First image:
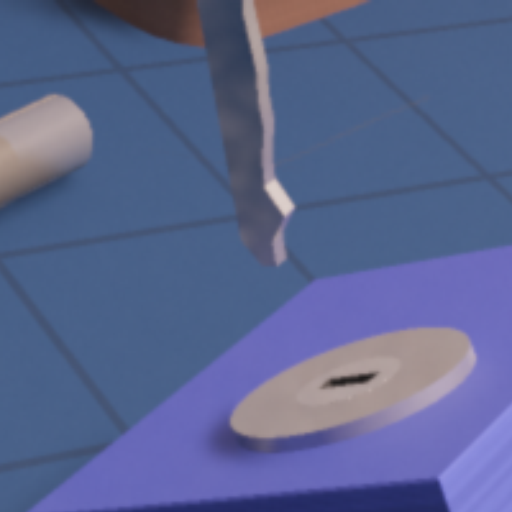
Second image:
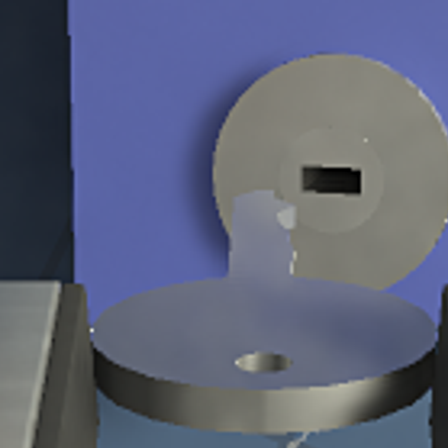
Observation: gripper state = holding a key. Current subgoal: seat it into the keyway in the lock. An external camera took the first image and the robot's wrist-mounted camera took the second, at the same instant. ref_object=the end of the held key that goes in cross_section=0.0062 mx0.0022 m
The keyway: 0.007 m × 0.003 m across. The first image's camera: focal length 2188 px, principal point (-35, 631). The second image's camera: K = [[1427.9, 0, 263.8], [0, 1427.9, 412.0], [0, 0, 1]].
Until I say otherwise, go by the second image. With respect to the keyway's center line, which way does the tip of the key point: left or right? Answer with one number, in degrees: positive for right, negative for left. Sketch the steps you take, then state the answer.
Tip at (264, 200)
50 mm back along its center line: (264, 366)
If it were straight, that would be at (106, 315)
The difference has a component of 152.0 px right
At about 13.15 px/mm, that's 152.0 / 13.15 = 11.6 mm
Its rear end leans asin(11.6 / 50) = 13° that way, so its tip points left
So: -13

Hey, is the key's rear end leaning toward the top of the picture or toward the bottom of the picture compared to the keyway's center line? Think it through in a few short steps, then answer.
Tip at (264, 200)
50 mm back along its center line: (264, 366)
If it were straight, that would be at (106, 315)
The difference has a component of 46.5 px toward the bottom of the picture
At about 13.19 px/mm, that's 46.5 / 13.19 = 3.5 mm
Its rear end leans asin(3.5 / 50) = 4° that way, so its tip points toward the top of the picture
So: Down

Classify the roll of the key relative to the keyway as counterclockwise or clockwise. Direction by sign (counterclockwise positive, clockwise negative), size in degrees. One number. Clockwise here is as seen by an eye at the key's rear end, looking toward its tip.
1

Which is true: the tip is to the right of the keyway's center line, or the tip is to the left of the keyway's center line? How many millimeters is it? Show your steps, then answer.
Tip at (264, 200), keyway at (331, 180)
Gap along the axis ≈ 15.3 mm
Pushed straight in, it lands at (295, 178)
Its miss has a component of 36.0 px left
Scale that way ≈ 8.52 px/mm
Offset = 36.0 / 8.52 = 4.2 mm
So: 4.2 mm left

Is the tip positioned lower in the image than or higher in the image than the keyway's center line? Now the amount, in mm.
0.1 mm higher
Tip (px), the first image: (274, 261)
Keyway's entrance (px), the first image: (348, 381)
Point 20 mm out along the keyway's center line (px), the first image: (291, 217)
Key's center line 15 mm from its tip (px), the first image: (252, 137)
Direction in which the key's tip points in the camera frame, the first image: [0.23, 0.81, 0.53]
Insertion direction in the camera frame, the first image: [0.37, 0.86, 0.34]
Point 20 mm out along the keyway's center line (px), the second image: (294, 210)
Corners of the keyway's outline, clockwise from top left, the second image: (301, 165), (361, 168), (360, 195), (300, 191)
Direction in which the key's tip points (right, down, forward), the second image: [0.00, -0.38, 0.92]
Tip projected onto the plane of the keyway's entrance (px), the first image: (317, 385)
